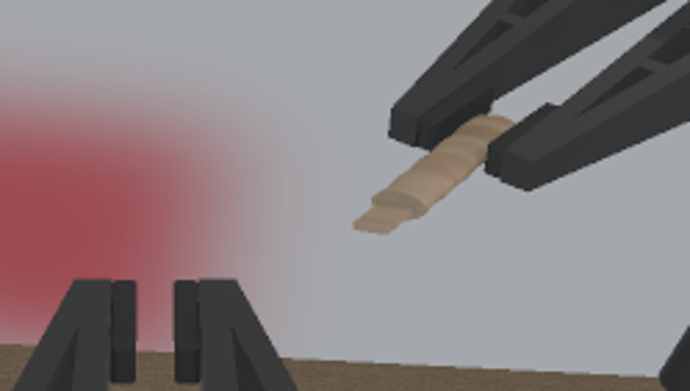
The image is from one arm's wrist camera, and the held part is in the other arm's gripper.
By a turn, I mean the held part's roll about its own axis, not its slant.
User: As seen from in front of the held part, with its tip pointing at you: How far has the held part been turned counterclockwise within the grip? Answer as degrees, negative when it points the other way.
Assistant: 13
